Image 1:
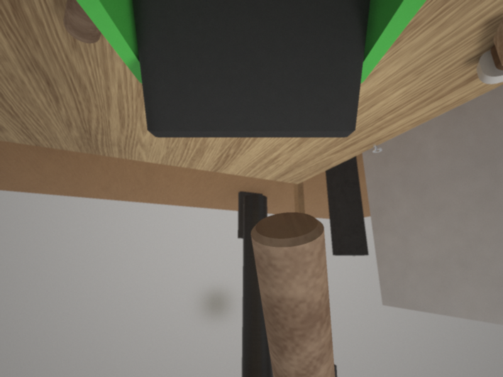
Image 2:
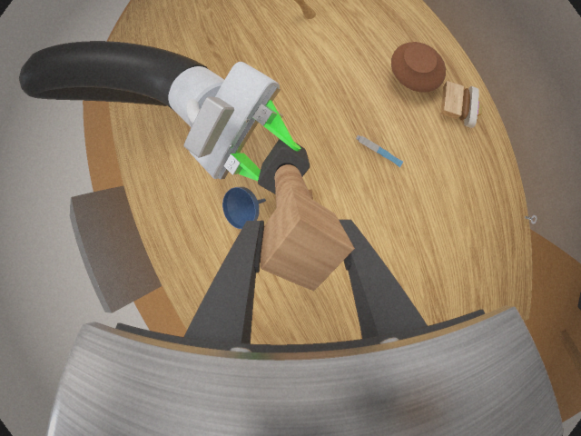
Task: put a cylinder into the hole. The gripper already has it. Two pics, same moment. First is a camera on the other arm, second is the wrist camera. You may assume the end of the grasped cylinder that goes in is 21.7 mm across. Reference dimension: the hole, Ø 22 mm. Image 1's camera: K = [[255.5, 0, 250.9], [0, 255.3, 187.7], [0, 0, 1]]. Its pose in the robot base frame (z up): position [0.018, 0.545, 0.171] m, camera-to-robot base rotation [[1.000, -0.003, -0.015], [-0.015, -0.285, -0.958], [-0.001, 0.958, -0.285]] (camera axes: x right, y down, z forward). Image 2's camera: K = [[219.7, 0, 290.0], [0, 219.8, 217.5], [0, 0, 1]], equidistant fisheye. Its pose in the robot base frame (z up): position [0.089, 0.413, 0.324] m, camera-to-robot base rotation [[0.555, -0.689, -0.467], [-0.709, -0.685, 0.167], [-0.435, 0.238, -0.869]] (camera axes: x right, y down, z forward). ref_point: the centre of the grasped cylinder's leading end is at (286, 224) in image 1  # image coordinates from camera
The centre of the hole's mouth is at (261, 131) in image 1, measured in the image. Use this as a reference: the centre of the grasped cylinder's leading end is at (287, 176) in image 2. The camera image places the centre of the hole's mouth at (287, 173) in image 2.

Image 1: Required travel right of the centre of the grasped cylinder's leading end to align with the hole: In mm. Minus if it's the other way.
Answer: -7.7
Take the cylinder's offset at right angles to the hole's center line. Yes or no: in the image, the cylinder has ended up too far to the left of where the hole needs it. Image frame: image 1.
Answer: No
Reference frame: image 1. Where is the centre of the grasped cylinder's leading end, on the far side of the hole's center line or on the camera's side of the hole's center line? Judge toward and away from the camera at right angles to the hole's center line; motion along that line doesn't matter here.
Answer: camera's side
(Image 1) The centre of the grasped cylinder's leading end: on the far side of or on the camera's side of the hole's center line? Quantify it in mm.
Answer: 3.9 mm to the camera's side
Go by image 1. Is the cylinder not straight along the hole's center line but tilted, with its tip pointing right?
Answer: no
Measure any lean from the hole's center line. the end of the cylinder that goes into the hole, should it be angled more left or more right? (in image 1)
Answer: right
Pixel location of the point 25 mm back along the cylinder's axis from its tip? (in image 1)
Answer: (294, 294)
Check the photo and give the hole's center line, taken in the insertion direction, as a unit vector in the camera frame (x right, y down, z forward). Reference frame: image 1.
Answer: [0.00, -0.96, -0.29]
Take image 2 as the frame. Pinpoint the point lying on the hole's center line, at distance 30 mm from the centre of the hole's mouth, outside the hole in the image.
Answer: (287, 187)
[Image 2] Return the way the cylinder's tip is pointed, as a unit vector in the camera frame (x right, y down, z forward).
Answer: [-0.09, -0.47, 0.88]
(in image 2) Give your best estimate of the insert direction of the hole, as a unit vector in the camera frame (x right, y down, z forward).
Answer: [-0.02, -0.58, 0.81]
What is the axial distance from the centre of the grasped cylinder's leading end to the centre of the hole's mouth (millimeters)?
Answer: 26.7
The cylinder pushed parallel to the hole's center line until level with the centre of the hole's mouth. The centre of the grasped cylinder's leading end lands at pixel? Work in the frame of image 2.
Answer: (287, 165)
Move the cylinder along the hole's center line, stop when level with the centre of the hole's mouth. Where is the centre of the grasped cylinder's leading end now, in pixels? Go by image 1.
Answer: (289, 132)
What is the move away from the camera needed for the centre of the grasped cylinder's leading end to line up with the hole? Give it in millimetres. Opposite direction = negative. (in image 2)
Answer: 8.6
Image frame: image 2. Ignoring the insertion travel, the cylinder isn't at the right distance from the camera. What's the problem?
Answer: It's too close to the camera.
